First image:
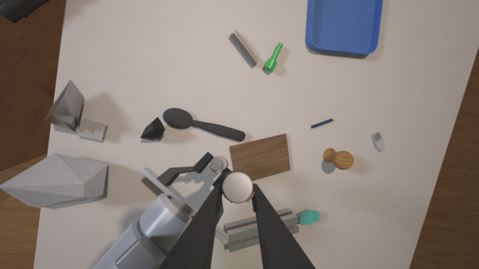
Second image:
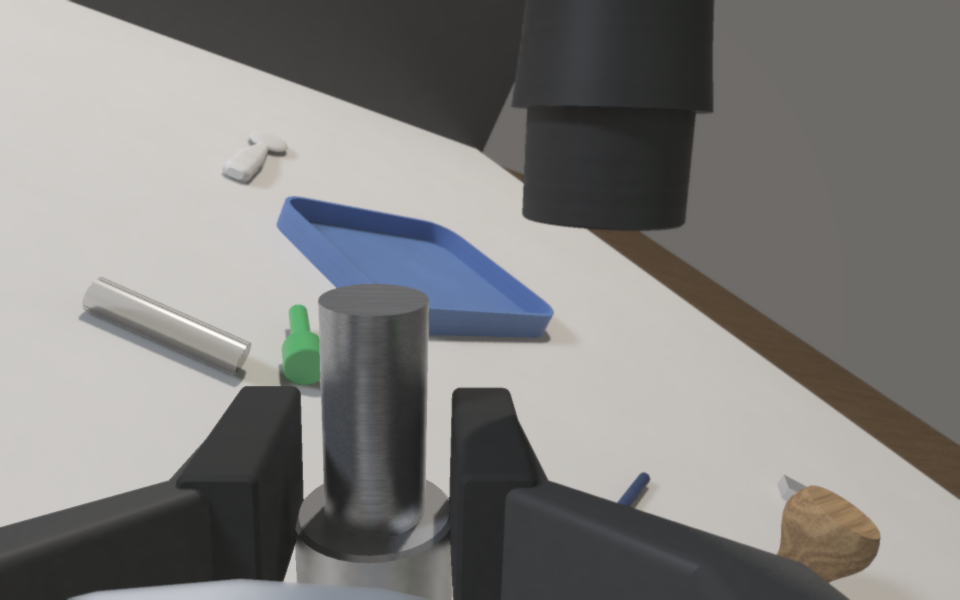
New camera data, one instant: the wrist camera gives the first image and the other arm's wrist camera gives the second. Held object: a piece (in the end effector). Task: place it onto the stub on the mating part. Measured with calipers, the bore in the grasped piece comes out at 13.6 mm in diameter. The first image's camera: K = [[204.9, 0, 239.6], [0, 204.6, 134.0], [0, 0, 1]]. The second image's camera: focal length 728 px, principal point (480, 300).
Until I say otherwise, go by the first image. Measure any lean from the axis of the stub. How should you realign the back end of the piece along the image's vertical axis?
Tilt it down
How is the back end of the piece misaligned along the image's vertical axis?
Tilted up
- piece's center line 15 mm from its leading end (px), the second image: (611, 84)
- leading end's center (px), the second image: (602, 220)
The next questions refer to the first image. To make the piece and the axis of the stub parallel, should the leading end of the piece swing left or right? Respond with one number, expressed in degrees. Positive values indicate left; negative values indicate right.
-3
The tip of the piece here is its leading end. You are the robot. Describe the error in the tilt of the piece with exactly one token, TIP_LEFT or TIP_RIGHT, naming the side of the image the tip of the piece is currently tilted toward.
TIP_LEFT
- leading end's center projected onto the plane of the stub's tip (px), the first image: (233, 182)
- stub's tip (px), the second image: (374, 298)
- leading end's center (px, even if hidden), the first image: (233, 183)
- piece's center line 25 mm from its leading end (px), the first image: (234, 184)
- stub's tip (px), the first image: (216, 164)
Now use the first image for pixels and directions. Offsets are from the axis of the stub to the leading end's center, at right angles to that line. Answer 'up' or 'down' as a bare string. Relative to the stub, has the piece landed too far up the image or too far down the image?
down
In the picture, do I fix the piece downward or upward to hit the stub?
Fix it upward in the picture.
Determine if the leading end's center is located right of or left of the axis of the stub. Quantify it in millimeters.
19 mm right
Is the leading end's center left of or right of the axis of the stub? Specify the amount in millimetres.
19 mm right
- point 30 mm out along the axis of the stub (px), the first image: (212, 164)
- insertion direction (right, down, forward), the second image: [-0.04, 0.95, 0.30]
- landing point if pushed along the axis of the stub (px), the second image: (594, 309)
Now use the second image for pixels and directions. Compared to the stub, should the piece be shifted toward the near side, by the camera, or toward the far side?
Toward the far side, 1 mm.
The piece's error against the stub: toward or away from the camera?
Toward
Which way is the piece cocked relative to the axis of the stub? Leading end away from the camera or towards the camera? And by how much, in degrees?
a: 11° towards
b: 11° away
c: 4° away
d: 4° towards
d
